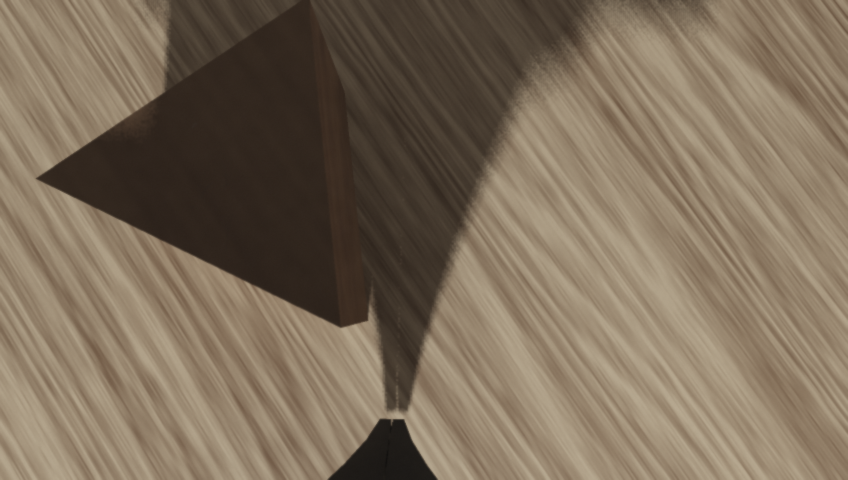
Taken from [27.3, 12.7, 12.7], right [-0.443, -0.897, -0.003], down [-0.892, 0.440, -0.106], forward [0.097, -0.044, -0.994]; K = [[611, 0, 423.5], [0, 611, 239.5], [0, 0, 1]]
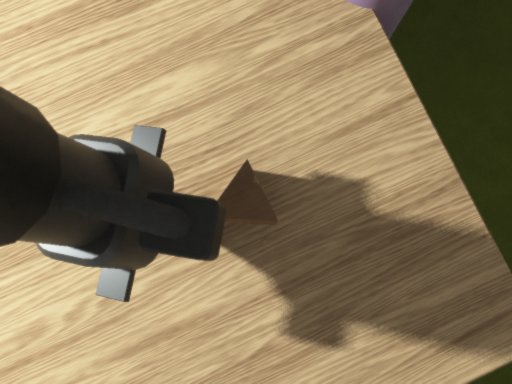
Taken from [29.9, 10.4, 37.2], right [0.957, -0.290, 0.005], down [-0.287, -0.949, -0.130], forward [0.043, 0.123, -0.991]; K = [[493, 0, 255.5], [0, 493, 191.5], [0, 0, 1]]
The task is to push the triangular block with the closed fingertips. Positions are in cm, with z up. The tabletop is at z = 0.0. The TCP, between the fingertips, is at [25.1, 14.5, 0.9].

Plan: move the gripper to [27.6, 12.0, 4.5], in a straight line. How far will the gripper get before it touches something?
All the way
